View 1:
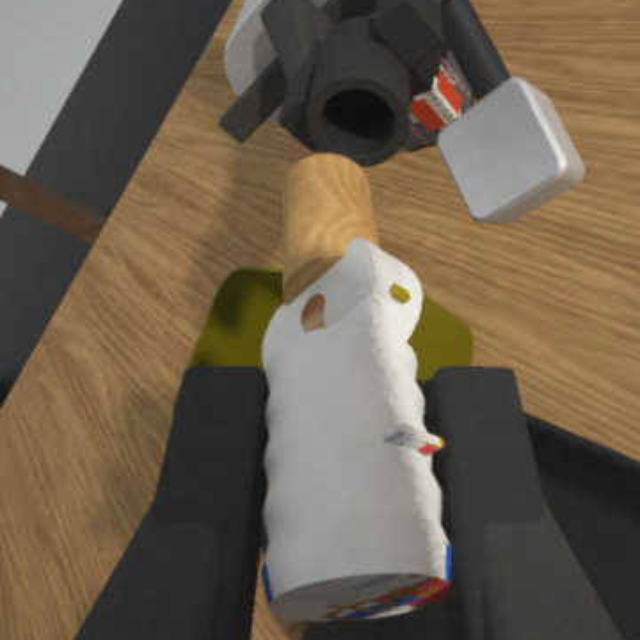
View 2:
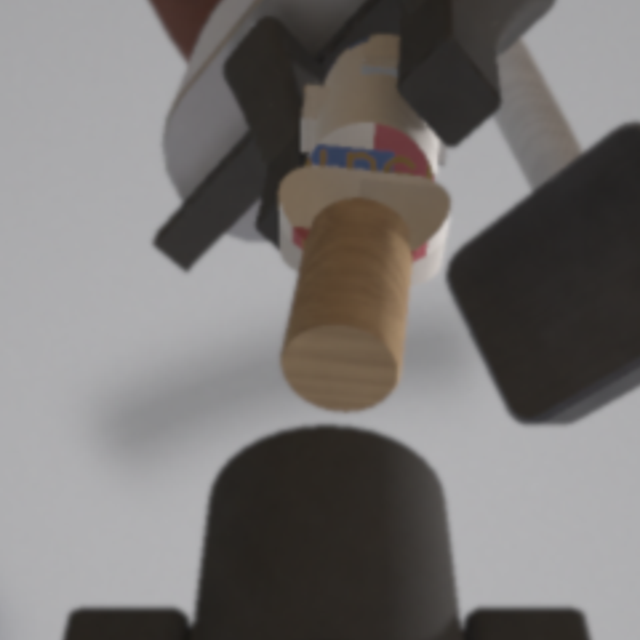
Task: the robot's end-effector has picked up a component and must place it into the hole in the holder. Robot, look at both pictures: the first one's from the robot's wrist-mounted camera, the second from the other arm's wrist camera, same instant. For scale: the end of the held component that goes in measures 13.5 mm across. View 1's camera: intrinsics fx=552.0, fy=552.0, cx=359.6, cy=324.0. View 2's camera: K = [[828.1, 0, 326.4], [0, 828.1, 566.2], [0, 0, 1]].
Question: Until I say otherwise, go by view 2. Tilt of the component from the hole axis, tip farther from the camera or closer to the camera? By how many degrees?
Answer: 5° farther
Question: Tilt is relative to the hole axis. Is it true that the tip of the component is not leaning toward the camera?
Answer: Yes
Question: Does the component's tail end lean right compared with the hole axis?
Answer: yes
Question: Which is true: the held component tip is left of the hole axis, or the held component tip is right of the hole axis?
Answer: right
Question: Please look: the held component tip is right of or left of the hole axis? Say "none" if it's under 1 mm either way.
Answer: right
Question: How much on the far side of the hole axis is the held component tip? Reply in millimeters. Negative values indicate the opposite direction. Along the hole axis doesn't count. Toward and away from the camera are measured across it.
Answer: 5.9
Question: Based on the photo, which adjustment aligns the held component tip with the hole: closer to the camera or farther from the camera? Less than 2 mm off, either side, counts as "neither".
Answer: closer
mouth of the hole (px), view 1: [357, 125]
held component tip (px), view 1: [326, 189]
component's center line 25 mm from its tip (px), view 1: [336, 311]
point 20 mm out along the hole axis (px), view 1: [349, 191]
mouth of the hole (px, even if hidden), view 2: [326, 510]
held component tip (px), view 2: [339, 371]
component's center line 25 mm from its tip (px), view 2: [361, 232]
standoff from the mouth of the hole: 26.2 mm
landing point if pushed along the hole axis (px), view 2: [342, 555]
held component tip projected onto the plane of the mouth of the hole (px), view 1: [340, 99]
